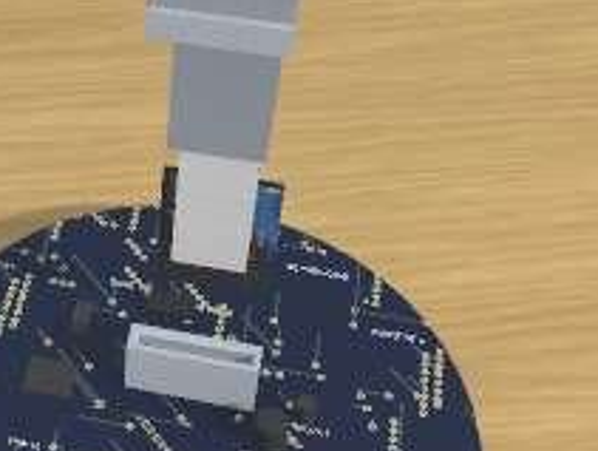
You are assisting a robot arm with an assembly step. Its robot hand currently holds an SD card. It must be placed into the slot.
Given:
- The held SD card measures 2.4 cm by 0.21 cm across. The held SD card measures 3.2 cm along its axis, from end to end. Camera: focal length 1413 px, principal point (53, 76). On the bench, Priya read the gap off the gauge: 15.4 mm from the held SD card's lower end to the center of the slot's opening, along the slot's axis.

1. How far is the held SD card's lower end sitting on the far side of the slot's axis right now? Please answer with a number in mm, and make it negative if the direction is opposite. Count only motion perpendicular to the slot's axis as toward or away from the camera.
5.1

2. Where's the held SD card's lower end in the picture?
(211, 283)

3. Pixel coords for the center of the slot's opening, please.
(194, 347)

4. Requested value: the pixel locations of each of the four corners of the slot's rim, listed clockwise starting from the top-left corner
(140, 332), (252, 352), (250, 362), (137, 341)

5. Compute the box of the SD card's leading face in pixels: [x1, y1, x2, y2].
[155, 270, 269, 297]

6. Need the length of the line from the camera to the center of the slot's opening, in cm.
31.3 cm

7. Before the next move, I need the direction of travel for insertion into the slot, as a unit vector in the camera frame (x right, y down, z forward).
[0.00, 0.75, 0.66]

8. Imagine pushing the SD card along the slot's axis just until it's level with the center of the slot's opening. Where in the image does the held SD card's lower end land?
(206, 330)

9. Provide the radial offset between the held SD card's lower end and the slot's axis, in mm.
5.6 mm

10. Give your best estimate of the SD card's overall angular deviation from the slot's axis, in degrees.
0°
